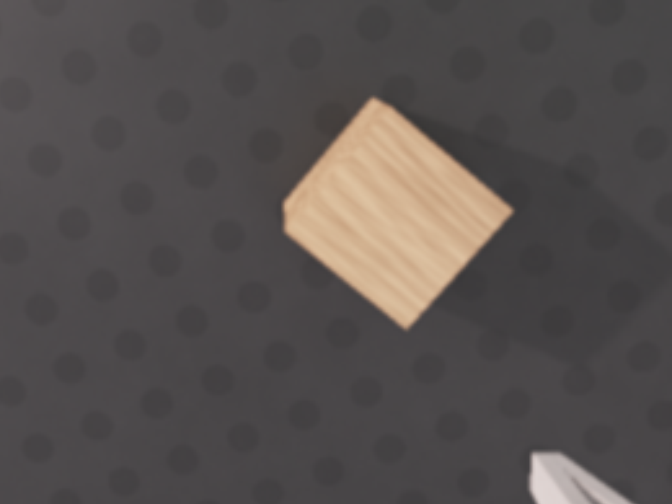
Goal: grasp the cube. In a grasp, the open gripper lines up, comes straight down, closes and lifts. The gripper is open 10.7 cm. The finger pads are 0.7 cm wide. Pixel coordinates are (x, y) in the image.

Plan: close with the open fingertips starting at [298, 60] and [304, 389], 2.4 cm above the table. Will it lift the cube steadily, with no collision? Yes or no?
No
